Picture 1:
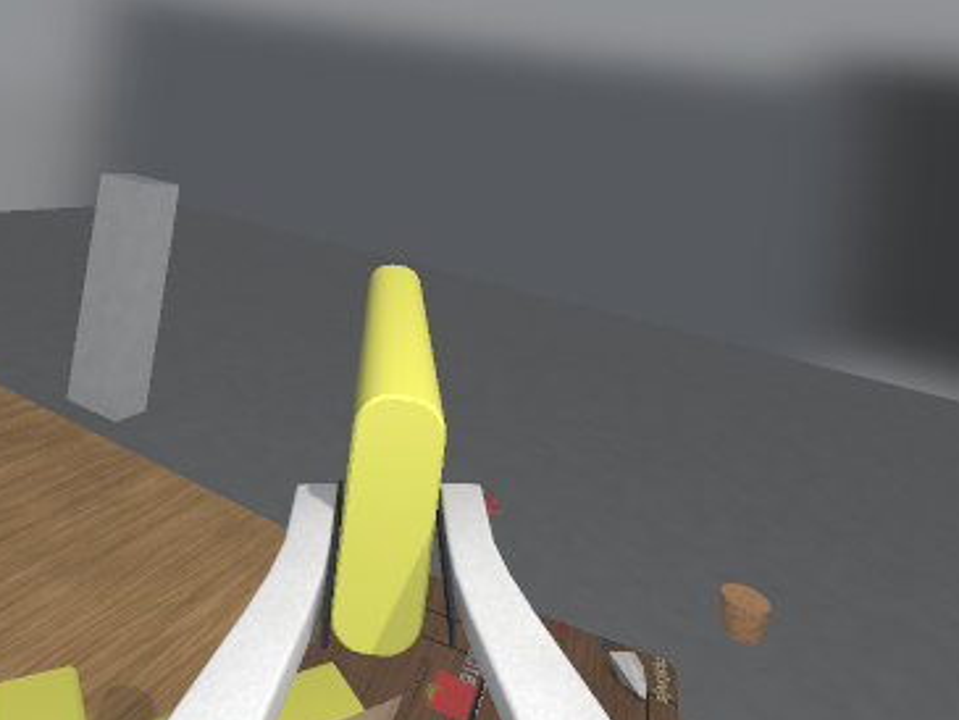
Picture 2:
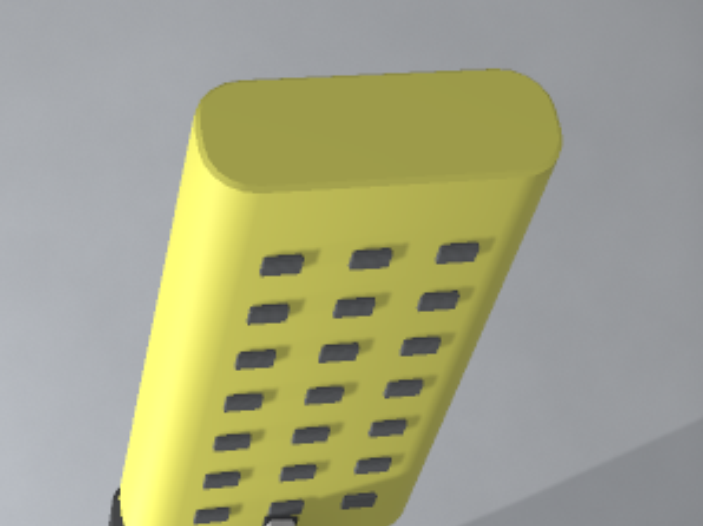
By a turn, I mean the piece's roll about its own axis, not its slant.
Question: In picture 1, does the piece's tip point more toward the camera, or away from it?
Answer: Away
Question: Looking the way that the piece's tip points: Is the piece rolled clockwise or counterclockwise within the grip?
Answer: Clockwise
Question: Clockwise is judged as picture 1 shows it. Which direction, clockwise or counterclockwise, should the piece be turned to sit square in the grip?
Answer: Counterclockwise
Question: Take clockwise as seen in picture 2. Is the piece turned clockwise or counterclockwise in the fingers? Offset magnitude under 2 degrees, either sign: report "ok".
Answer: Counterclockwise
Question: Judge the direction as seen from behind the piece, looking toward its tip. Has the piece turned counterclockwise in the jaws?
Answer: No
